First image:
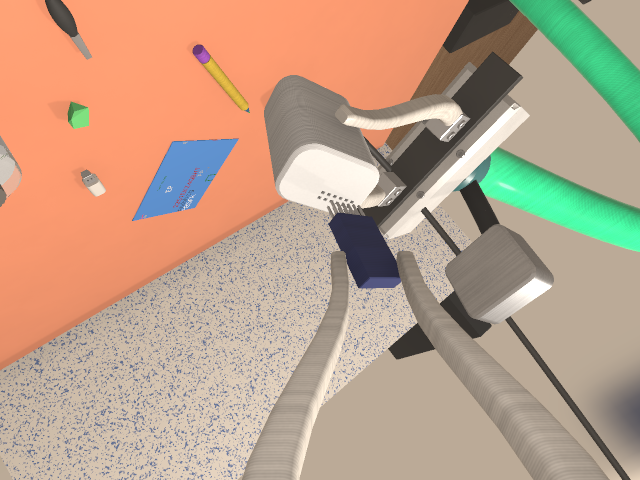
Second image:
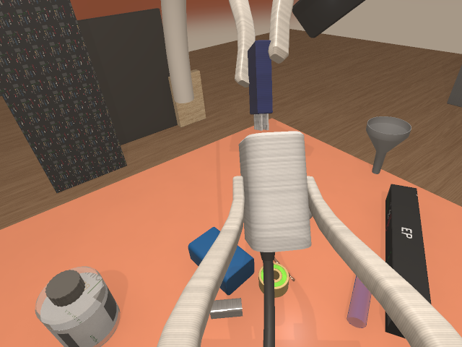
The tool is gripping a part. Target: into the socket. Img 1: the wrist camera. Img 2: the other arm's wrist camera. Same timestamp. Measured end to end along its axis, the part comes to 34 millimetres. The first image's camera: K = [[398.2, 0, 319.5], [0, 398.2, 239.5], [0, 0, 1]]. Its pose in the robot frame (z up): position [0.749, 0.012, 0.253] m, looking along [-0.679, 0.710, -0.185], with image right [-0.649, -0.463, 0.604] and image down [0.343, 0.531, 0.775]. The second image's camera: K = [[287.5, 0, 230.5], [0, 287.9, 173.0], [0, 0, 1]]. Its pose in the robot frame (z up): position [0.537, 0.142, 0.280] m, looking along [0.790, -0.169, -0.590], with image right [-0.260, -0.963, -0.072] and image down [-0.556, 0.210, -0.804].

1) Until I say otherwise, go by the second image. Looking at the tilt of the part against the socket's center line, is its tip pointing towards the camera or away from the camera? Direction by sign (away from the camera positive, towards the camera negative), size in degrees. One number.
12
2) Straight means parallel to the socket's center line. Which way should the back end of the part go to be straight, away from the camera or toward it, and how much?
Away from the camera, 12 degrees.
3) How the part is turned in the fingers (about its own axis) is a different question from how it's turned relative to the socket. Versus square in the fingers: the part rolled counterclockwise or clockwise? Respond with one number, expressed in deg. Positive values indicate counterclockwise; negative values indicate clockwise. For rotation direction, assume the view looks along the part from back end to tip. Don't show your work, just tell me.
-31
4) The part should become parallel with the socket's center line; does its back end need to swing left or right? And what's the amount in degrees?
left, 2 deg
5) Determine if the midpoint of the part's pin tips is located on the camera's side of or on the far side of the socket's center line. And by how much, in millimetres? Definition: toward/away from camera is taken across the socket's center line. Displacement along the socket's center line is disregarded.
camera's side, 2.6 mm
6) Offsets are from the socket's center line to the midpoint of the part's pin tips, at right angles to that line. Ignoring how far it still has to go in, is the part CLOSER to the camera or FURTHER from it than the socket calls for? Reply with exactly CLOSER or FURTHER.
CLOSER
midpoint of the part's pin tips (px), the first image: (343, 206)
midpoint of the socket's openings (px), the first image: (335, 200)
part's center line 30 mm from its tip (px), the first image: (377, 273)
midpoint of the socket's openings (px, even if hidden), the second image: (259, 136)
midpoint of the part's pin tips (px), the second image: (261, 129)
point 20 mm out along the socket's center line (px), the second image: (256, 90)
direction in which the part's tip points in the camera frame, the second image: [0.05, 0.98, 0.19]
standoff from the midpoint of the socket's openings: 2.3 mm
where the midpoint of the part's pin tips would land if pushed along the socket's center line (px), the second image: (261, 135)
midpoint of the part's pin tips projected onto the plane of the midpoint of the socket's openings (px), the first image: (342, 201)
